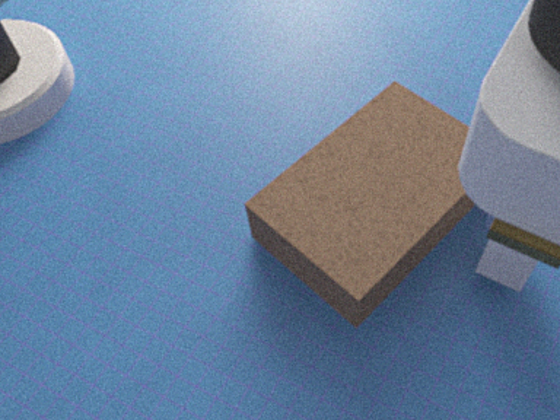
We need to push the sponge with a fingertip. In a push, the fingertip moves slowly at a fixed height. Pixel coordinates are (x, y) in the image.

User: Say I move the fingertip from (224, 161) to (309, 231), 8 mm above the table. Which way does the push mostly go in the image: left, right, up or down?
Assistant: right

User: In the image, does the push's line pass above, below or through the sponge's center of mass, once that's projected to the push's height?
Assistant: Below it

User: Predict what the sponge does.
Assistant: It slides, and turns counterclockwise by about 25° (seen from above).
